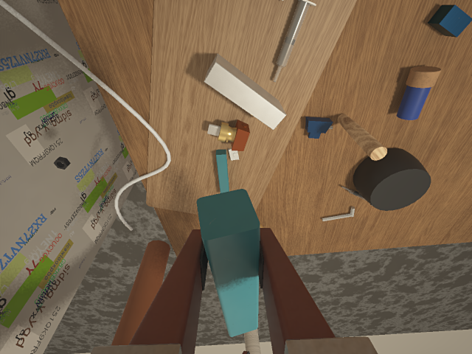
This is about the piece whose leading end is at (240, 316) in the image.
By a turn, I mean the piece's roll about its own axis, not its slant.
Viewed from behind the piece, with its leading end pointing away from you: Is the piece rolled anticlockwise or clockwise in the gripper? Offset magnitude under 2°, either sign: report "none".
Anticlockwise
